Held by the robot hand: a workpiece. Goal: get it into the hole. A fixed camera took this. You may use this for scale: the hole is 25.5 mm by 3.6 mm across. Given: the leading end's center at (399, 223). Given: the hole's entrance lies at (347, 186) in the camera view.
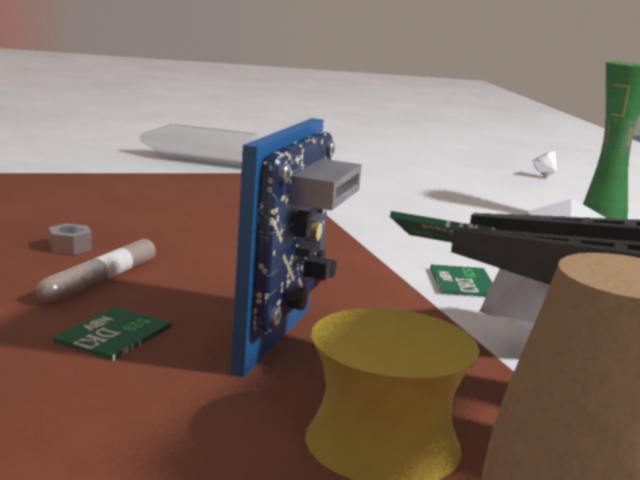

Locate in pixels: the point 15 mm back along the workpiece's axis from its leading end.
(445, 231)

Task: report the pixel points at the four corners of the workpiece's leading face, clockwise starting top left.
(390, 210), (409, 229), (408, 235), (388, 217)

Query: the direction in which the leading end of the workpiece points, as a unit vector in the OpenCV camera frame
[-0.91, -0.17, 0.38]

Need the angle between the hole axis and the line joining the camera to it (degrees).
75°

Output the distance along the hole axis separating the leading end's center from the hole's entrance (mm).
17.9 mm

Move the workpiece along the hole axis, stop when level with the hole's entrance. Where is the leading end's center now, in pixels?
(345, 214)

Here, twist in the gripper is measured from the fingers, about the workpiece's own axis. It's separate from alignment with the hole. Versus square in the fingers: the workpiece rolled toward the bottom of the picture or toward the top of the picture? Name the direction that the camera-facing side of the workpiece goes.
up

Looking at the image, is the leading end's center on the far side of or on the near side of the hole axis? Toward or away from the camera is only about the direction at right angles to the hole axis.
far side

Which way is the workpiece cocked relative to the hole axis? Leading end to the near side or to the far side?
far side

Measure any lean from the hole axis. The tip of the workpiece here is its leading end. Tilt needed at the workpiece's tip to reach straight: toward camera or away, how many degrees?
Toward, 6°

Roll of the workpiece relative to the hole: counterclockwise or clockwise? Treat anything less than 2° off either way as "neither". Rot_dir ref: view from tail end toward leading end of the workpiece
clockwise

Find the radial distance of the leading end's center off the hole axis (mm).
9.3 mm
